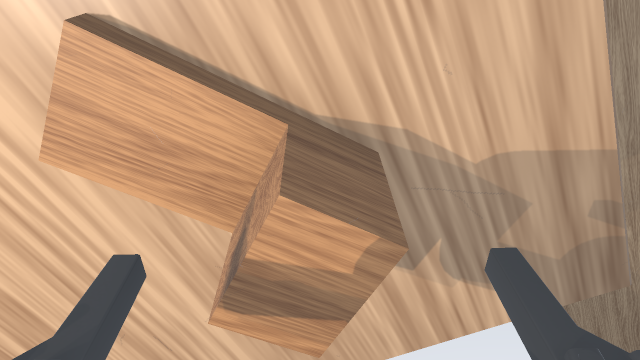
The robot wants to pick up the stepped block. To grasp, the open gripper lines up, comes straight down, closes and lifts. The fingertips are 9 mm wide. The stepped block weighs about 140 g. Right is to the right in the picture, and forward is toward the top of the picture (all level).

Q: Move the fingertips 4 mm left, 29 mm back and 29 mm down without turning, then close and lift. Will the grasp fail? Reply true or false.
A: false

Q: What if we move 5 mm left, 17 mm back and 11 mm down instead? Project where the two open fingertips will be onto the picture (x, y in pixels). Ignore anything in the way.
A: (150, 280) and (449, 275)

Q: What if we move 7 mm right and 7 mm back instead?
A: (171, 282) and (504, 276)

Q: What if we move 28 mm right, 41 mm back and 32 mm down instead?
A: (261, 284) and (503, 280)

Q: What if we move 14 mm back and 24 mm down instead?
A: (175, 248) and (454, 243)

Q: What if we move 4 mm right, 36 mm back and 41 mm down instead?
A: (206, 262) and (441, 257)

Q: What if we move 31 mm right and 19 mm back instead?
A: (255, 308) and (570, 302)
